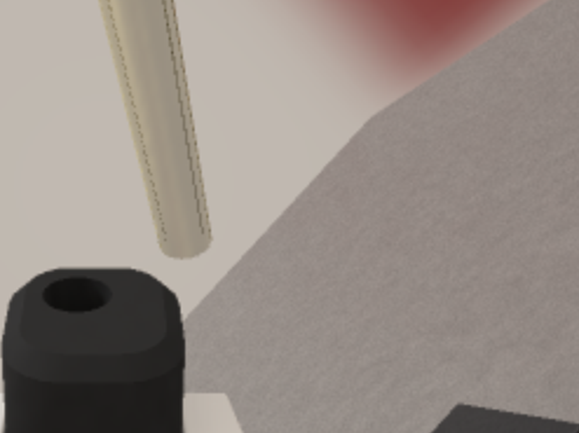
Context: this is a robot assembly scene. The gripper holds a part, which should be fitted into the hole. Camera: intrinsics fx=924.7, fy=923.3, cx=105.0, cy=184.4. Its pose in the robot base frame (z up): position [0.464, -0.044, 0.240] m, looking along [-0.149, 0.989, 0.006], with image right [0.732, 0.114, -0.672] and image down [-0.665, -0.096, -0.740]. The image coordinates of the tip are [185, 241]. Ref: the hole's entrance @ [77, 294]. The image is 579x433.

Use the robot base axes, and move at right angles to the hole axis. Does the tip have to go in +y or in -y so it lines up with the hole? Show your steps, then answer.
Move right ≈ -11.9 mm, along [0.73, 0.09, -0.68]
Move away from the camera ≈ 7.9 mm, along [0.15, 0.95, 0.28]
y: -11.9 × 0.09 + 7.9 × 0.95 = 6.4 mm
Answer: +y

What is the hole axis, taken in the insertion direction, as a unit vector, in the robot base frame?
[-0.67, 0.30, -0.68]

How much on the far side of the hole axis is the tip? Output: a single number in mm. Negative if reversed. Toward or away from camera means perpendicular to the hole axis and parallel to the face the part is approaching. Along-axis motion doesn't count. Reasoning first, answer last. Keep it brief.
Tip at [185, 241], hole at [77, 294]
Gap along the axis ≈ 11.1 mm
Pushed straight in, it lands at [182, 332]
Its miss has a component of 36.5 px toward the camera
Scale that way ≈ 4.59 px/mm
Offset = 36.5 / 4.59 = 8.0 mm
Answer: -8.0

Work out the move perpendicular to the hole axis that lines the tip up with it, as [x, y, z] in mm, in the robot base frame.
[-7.5, 6.5, 10.3]

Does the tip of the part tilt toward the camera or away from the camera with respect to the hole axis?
away

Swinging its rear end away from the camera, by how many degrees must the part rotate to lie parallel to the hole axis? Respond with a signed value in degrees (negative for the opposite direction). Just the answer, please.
13
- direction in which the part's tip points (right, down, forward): [0.20, 0.79, 0.58]
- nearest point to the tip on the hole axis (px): [76, 208]
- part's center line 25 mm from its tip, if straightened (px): [194, 3]
